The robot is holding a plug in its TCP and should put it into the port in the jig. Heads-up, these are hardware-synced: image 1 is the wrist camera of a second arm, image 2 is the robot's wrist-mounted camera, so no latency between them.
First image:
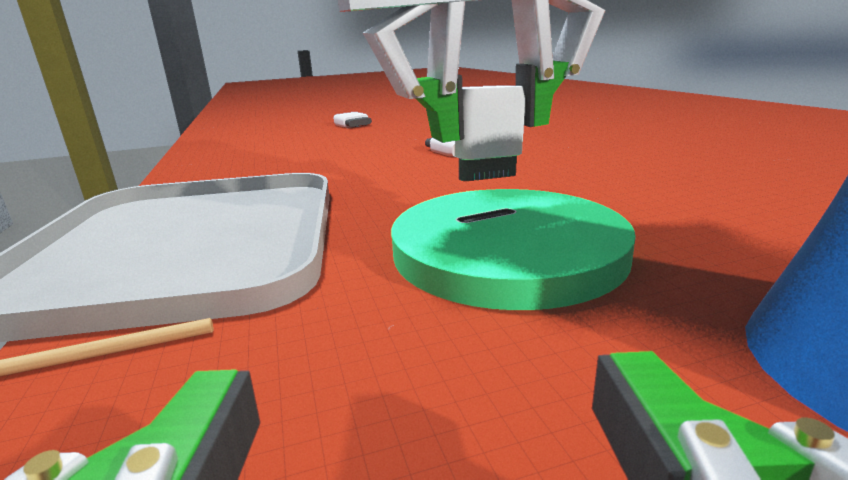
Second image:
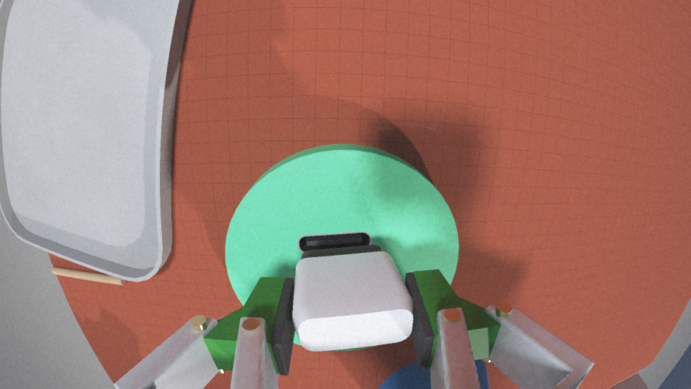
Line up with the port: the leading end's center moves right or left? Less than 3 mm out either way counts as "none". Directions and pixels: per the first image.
none
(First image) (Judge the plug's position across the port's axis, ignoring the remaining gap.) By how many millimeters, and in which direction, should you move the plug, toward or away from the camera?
5 mm toward the camera
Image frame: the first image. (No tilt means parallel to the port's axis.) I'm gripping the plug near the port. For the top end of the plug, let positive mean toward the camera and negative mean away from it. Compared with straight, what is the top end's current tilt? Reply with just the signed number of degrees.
-3
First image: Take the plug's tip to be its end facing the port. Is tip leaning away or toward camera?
toward
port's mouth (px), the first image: x=486, y=215
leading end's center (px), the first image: x=487, y=177
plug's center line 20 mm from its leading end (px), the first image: x=488, y=137
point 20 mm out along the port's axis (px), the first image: x=486, y=177
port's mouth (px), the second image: x=334, y=242
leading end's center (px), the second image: x=341, y=256
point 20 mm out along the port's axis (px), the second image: x=335, y=266
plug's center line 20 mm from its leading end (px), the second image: x=347, y=284
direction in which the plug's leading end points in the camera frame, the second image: [-0.10, -0.30, 0.95]
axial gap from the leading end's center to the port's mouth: 19 mm
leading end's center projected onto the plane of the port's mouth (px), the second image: x=340, y=234
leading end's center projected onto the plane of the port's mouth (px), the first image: x=487, y=212
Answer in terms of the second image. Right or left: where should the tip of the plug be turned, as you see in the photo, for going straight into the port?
right
